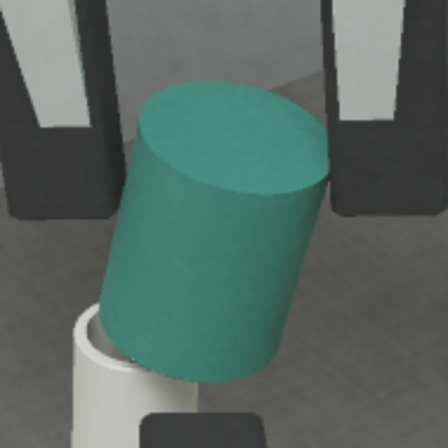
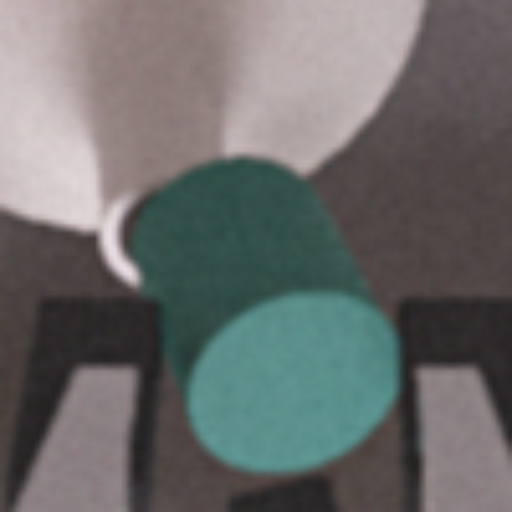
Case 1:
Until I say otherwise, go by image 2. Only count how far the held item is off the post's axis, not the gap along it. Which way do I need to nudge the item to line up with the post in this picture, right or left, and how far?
Left, 4.3 mm

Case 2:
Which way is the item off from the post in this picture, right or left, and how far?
Right, 4.3 mm

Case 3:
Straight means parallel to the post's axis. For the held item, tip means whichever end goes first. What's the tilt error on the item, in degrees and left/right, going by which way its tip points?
9° left

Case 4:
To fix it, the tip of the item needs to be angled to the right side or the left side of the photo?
It needs to be angled to the right side.

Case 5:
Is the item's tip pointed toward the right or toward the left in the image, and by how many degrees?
Toward the left, 9°
